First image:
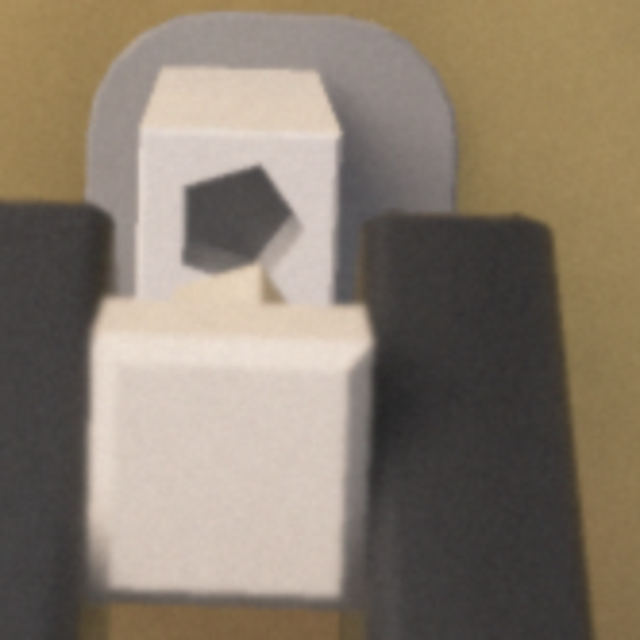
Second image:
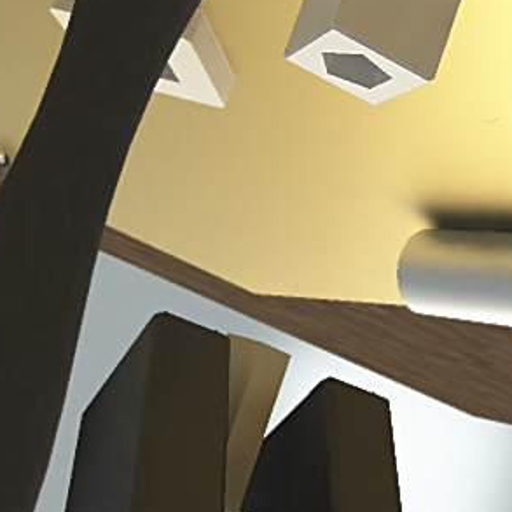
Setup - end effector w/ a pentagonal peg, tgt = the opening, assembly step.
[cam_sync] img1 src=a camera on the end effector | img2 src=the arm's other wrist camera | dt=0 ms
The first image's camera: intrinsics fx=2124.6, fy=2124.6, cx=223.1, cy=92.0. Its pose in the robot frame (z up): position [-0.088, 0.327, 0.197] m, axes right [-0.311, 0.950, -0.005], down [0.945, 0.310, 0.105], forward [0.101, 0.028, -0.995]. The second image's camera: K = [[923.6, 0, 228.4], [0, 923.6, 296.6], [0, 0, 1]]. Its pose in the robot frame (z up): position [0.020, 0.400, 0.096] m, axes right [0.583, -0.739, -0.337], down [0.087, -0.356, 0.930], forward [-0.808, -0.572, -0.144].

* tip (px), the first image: (234, 333)
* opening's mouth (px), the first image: (237, 227)
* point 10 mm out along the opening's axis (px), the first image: (238, 252)
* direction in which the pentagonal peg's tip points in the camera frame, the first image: [0.02, -0.10, 0.99]
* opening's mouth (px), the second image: (354, 69)
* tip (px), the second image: (258, 344)
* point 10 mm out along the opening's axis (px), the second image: (328, 144)
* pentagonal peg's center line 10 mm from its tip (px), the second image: (230, 426)
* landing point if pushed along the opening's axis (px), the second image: (355, 71)
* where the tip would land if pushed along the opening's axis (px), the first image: (234, 224)
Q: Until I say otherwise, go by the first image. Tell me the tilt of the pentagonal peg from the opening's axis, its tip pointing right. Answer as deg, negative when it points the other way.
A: 1
